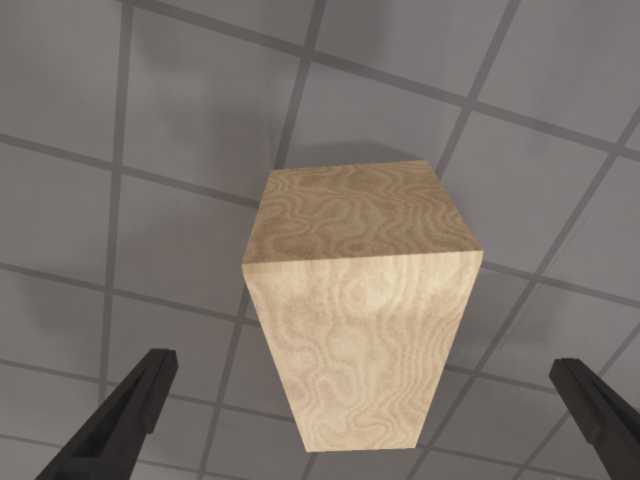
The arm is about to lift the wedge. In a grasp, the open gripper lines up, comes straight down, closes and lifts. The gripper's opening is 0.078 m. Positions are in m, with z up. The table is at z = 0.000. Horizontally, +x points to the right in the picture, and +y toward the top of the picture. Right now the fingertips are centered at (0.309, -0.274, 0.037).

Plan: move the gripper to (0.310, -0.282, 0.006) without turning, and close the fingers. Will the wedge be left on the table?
No

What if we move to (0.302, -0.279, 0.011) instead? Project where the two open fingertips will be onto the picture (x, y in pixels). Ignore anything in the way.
(182, 300) and (475, 307)
